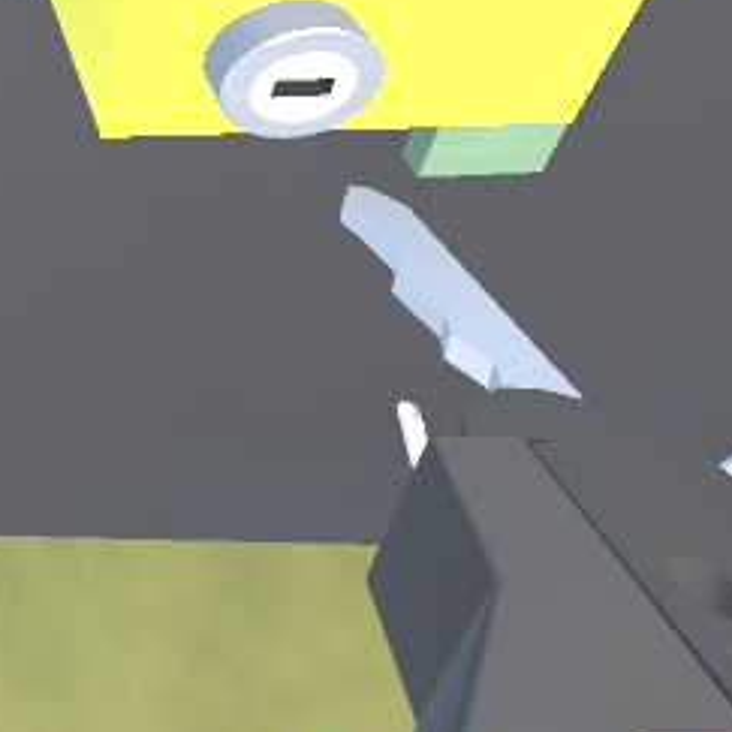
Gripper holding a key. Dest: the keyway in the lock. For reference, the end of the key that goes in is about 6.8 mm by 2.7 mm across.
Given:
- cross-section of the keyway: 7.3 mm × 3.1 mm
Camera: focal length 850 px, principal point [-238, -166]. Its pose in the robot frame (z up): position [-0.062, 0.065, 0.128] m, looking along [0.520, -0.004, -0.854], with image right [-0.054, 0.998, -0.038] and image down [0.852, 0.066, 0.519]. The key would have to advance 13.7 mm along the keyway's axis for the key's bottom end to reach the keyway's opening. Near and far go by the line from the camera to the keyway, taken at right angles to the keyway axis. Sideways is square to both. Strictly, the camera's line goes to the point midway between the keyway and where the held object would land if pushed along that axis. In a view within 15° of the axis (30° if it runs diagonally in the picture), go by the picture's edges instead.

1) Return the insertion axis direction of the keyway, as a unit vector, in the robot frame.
[0.00, 0.00, -1.00]
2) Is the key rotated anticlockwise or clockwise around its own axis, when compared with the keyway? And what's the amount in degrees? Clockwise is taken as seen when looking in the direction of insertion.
6° clockwise
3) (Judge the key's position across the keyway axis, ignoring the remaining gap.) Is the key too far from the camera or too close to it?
Too far from the camera, by 2 mm.
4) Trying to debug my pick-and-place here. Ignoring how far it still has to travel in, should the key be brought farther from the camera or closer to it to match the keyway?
Closer
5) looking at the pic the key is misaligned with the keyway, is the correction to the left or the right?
to the right
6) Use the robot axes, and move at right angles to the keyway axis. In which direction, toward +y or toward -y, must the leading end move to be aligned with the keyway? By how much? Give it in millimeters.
0 mm
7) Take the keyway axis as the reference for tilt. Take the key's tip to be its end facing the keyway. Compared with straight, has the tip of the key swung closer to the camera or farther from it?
farther
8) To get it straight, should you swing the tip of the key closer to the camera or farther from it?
closer
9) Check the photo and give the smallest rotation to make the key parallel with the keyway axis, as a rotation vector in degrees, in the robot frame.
[-8, 19, 0]
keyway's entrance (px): [302, 87]
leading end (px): [357, 197]
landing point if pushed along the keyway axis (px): [297, 102]
